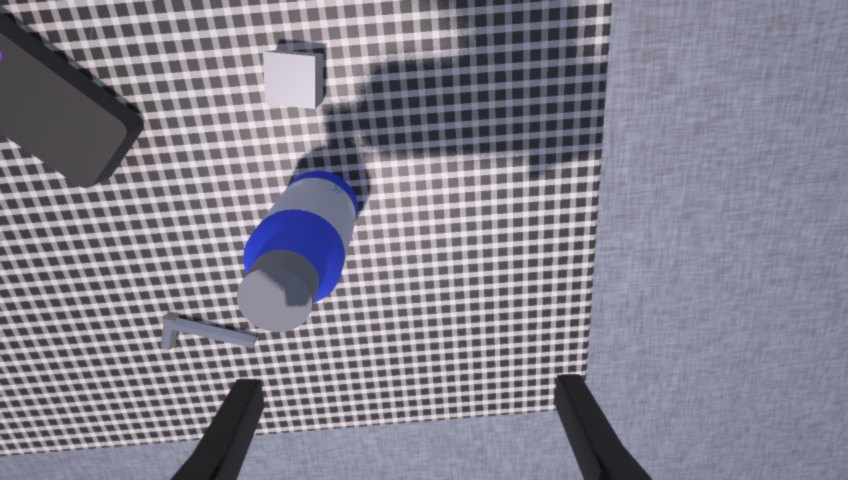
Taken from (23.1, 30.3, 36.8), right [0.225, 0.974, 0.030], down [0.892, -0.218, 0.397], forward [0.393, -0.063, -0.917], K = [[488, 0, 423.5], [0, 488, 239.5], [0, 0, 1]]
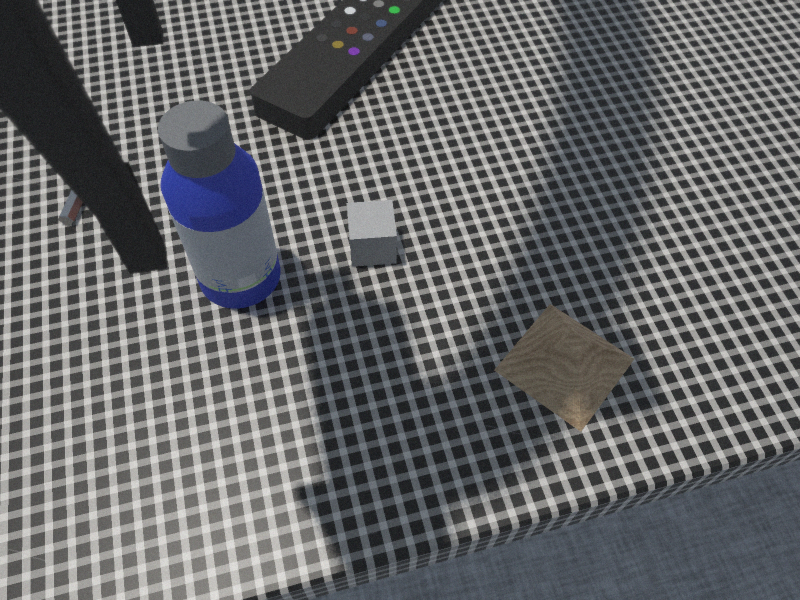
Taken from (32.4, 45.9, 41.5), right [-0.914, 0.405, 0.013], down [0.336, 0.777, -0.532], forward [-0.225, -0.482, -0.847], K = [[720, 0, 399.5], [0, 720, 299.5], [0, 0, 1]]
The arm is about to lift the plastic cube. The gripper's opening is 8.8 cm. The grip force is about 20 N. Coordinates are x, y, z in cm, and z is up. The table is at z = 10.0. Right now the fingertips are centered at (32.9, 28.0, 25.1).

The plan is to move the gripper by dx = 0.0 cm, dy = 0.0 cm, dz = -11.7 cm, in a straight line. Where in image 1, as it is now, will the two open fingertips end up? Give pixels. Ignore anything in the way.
(324, 238) and (493, 237)

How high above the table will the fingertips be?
3.4 cm

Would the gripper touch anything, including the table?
Yes

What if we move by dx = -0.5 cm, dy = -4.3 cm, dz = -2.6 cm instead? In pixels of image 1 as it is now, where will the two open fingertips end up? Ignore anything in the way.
(161, 354) and (413, 351)

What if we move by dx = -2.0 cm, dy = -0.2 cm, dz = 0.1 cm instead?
(228, 343) and (539, 339)

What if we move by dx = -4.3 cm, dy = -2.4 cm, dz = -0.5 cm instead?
(131, 278) and (448, 275)

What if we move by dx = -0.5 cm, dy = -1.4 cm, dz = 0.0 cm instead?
(211, 388) and (506, 383)

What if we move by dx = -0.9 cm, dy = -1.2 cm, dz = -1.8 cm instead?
(233, 340) and (500, 337)

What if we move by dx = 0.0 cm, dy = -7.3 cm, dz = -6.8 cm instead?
(145, 319) and (348, 317)
